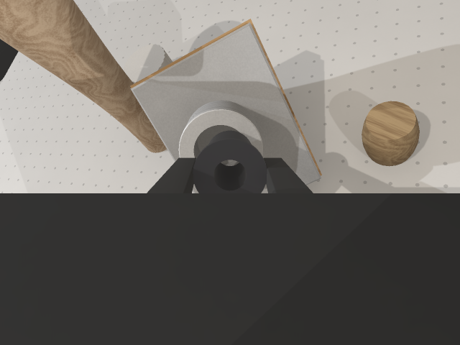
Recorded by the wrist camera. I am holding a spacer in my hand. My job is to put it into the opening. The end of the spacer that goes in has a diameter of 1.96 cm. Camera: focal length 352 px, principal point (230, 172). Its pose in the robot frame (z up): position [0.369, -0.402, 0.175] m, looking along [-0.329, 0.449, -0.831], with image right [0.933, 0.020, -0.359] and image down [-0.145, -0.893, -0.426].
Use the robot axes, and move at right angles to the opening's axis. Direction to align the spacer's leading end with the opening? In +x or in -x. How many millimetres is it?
3.7 mm -x
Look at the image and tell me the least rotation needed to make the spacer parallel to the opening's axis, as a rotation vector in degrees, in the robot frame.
[0, 0, 0]
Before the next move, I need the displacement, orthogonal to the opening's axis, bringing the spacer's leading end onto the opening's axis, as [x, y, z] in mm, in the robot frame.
[-3.7, -0.1, 1.4]
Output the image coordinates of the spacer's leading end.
(230, 153)
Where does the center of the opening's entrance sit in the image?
(220, 151)
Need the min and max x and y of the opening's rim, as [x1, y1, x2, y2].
[193, 125, 248, 176]
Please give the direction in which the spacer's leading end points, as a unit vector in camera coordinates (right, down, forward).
[0.00, -0.35, 0.94]
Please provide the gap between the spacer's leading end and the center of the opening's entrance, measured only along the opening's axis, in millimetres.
2.1
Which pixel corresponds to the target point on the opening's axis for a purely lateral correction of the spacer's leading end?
(220, 153)
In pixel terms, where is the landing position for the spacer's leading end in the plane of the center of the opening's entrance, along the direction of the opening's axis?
(230, 151)
